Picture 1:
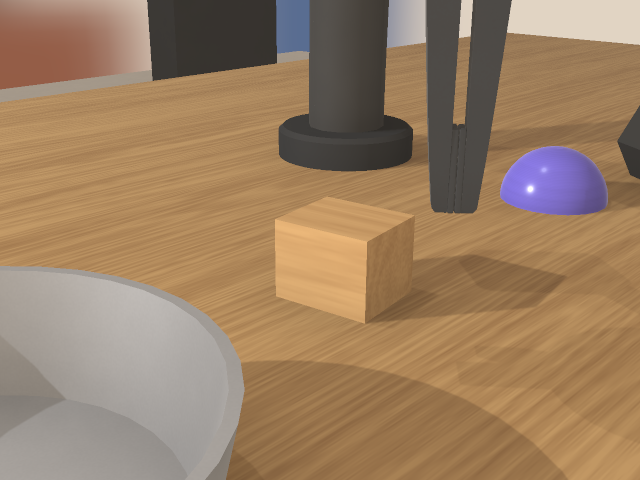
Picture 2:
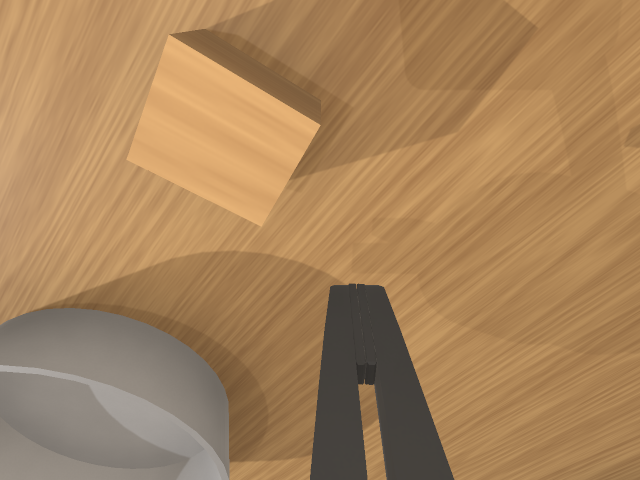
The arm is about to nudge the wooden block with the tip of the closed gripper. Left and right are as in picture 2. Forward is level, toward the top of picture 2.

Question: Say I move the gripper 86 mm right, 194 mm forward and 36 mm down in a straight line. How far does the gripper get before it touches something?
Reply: About 173 mm
